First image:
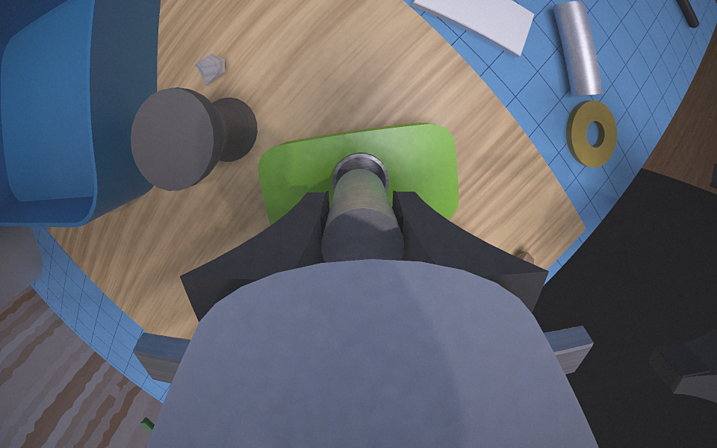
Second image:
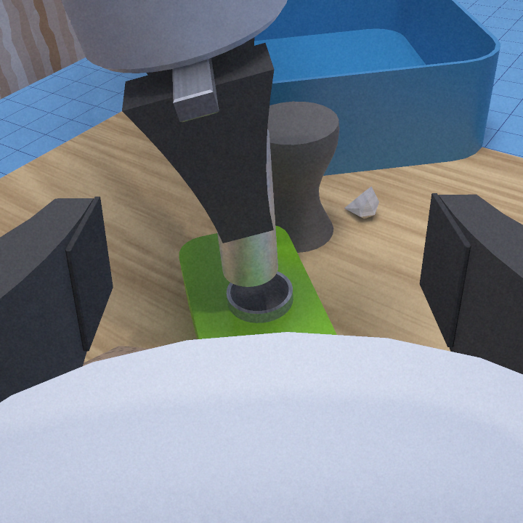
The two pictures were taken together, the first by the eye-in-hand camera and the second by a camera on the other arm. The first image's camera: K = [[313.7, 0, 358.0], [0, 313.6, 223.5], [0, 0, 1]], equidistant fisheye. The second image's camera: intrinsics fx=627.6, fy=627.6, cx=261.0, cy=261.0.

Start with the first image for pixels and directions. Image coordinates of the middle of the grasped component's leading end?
(359, 193)
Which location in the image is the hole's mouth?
(360, 181)
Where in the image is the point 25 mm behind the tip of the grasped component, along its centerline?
(360, 211)
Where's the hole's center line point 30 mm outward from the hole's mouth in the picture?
(362, 199)
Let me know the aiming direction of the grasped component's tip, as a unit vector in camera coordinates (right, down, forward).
[-0.01, -0.34, 0.94]
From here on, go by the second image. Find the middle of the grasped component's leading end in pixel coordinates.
(250, 268)
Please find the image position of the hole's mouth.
(259, 290)
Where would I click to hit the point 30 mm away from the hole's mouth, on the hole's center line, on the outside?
(253, 229)
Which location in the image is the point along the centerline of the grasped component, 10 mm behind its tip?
(248, 247)
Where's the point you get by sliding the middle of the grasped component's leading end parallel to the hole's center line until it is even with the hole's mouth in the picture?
(252, 290)
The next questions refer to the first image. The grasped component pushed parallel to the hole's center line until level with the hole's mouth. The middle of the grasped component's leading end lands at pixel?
(359, 187)
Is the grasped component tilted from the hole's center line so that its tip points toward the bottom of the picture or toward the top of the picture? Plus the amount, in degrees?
0.0°
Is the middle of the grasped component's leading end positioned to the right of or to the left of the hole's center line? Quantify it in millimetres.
0.6 mm left
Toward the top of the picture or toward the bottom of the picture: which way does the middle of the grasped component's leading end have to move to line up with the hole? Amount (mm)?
2.6 mm up
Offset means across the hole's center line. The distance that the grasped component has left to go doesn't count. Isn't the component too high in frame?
No
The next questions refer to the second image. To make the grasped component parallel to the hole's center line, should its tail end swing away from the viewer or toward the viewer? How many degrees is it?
0.0°
